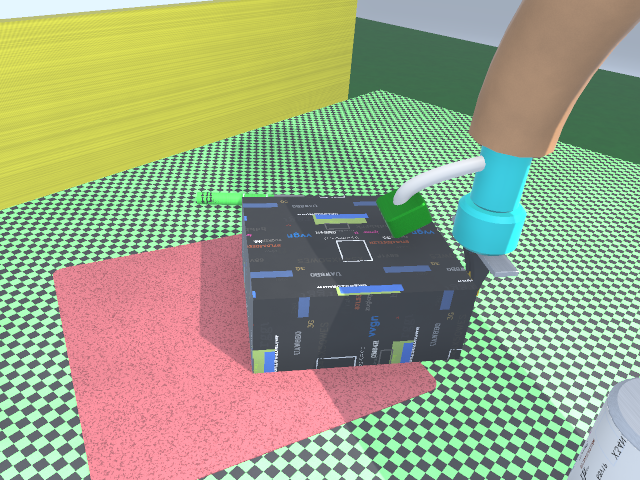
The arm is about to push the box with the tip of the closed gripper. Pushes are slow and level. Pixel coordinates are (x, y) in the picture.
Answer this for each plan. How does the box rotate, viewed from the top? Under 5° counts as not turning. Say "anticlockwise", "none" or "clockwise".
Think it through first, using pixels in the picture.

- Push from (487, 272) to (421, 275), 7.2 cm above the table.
Center of mass: (343, 272)
Looking along the push, its line passes 5.4 cm left of the center of mass.
Pushing on the left turns it clockwise.
Answer: clockwise
